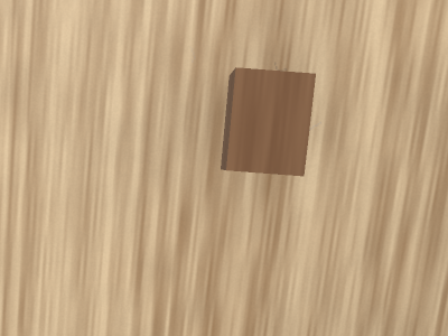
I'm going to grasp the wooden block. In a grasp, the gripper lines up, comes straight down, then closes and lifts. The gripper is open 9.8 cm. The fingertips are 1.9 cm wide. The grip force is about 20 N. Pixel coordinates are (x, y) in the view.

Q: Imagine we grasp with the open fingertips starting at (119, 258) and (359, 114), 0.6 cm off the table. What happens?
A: It slips out as the fingers close.
